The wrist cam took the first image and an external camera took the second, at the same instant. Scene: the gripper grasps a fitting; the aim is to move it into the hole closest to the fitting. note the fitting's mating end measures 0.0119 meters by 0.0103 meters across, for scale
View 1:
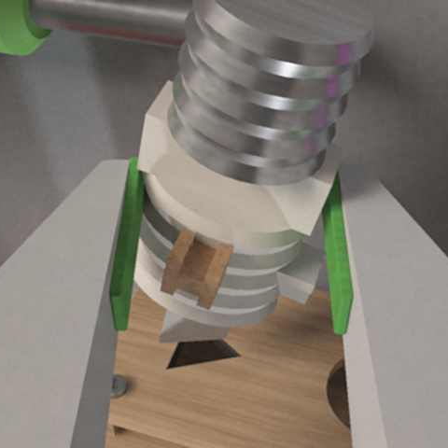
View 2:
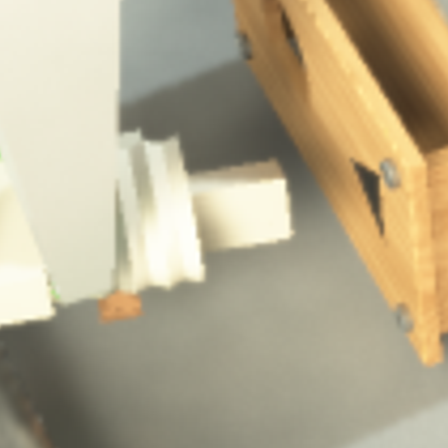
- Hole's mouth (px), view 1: (199, 345)
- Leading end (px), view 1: (189, 324)
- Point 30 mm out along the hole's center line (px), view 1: (197, 233)
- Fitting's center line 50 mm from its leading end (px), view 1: (255, 102)
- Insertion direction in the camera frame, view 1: [-0.02, 0.72, 0.70]
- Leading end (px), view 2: (284, 191)
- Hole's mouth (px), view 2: (371, 192)
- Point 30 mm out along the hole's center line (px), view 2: (177, 257)
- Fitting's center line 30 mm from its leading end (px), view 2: (77, 227)
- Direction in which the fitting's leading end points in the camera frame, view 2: [0.98, -0.17, 0.09]
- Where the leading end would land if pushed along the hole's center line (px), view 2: (368, 163)
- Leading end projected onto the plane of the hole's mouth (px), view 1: (190, 368)
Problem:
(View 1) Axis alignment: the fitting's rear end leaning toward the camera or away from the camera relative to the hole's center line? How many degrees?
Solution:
Toward, 5°
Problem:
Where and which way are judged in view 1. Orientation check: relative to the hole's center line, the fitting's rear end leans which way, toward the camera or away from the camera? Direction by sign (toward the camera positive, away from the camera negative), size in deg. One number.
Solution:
5
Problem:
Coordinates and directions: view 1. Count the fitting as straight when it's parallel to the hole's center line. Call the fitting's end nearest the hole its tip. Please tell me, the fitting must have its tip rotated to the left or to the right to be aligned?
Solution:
To the right.
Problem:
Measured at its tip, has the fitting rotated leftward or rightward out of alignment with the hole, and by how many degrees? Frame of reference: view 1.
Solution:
Leftward, 11°
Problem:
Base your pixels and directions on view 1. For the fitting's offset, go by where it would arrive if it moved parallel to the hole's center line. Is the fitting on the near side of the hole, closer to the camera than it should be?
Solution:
Yes
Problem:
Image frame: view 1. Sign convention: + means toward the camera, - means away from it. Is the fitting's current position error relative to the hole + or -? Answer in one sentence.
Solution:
The error is +.
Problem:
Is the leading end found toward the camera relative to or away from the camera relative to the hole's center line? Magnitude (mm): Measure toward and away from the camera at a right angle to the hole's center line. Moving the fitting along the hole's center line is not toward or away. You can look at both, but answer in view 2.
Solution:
Toward, 4 mm
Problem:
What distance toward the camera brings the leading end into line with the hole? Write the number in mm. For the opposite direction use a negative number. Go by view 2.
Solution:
-4
